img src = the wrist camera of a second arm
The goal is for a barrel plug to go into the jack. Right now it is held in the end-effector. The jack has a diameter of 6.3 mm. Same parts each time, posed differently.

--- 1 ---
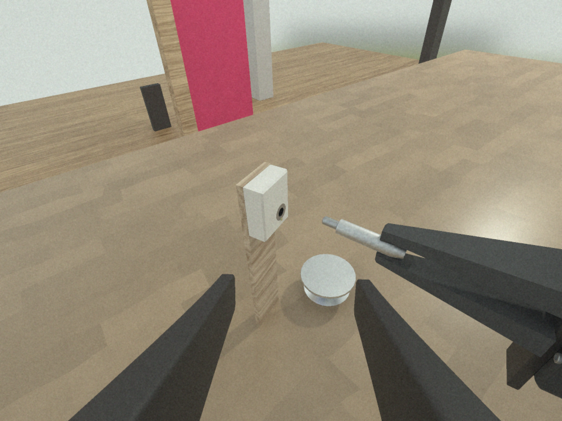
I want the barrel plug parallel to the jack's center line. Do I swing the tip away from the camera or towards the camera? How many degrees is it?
Towards, 1°

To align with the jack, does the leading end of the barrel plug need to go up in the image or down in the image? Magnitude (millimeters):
Down, 4.3 mm
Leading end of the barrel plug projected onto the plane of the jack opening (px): [288, 207]
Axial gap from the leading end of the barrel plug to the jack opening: 25.2 mm

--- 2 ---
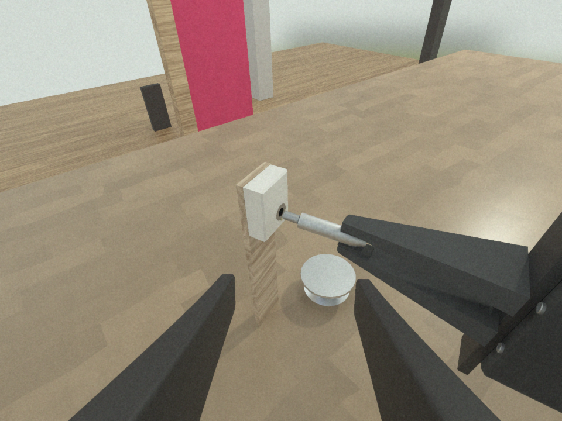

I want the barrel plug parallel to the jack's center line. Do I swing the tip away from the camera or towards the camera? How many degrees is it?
Away, 11°

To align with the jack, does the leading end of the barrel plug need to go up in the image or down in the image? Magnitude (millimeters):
Up, 1.0 mm
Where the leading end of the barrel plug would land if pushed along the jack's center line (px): [276, 212]
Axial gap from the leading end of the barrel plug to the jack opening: 4.8 mm

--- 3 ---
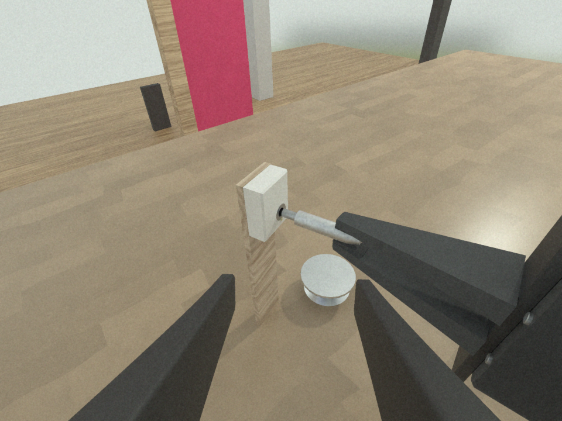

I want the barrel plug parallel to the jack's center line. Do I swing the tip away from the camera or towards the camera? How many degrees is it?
Away, 1°

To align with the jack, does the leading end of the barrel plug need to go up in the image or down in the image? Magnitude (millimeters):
Down, 0.2 mm
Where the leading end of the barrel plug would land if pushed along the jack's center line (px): [281, 211]
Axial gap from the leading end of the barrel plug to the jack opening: 1.0 mm

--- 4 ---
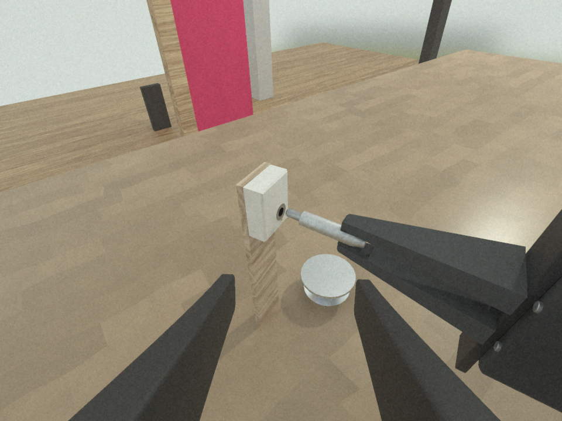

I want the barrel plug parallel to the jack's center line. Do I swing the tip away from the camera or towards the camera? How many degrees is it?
Away, 2°

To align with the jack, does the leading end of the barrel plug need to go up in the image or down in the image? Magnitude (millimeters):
Down, 1.4 mm
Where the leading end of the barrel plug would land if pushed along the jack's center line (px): [282, 210]
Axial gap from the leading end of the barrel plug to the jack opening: 3.5 mm

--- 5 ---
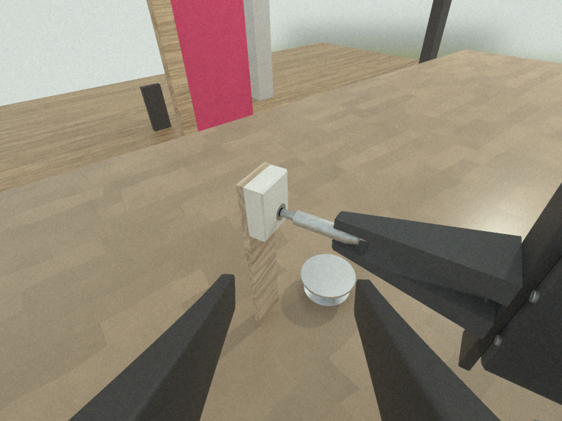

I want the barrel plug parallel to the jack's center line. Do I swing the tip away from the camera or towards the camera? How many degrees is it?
0°

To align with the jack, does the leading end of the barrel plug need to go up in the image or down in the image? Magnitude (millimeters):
0.0 mm
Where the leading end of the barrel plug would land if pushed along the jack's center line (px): [281, 212]
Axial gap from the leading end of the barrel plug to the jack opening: 0.1 mm
